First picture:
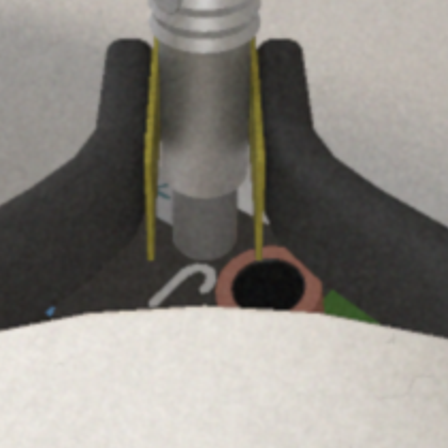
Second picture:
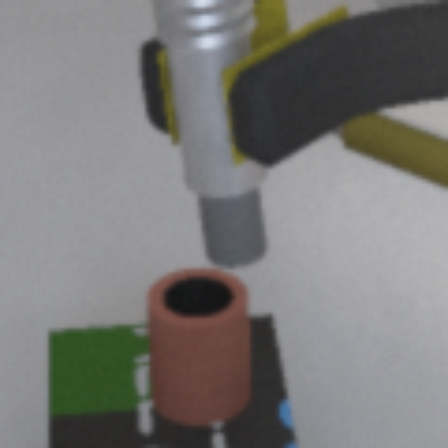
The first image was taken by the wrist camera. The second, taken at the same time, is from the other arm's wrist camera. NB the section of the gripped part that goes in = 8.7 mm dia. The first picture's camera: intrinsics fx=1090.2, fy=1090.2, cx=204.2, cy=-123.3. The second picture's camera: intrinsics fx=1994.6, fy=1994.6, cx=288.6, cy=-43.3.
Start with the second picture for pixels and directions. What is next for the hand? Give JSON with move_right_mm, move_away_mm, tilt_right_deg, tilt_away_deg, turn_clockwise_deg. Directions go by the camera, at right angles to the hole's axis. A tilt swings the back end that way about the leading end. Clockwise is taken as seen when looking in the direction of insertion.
{"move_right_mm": -5.7, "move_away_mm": 5.1, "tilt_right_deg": 6, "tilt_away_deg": -4, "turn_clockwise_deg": 0}
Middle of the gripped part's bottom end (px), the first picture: (204, 237)
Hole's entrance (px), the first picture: (268, 286)
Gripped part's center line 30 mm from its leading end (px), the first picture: (204, 53)
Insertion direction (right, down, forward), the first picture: [0.12, 0.89, 0.44]
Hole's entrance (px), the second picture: (197, 296)
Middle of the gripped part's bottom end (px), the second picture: (236, 252)
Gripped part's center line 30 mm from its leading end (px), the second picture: (210, 59)
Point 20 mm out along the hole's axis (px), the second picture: (194, 178)
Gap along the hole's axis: 11 mm
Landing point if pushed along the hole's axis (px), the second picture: (238, 315)
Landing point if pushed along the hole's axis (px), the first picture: (214, 294)
